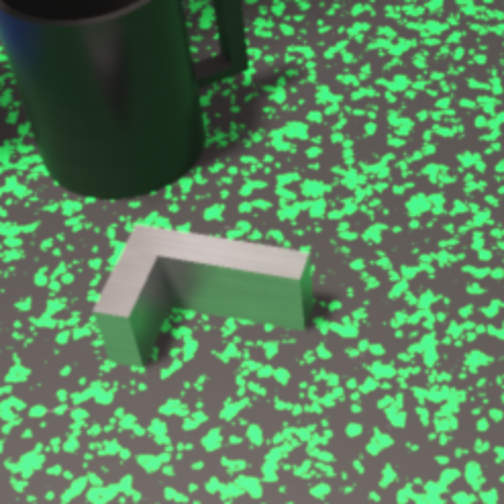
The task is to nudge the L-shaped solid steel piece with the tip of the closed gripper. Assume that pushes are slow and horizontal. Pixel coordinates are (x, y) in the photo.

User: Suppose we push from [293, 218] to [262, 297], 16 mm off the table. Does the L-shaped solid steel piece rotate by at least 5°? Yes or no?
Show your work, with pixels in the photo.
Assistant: In the photo, it goes mostly down.
The center of mass is at [194, 287].
The push's line passes right of the center of mass.
Pushing down, right of the center of mass, turns it clockwise.
Answer: Yes
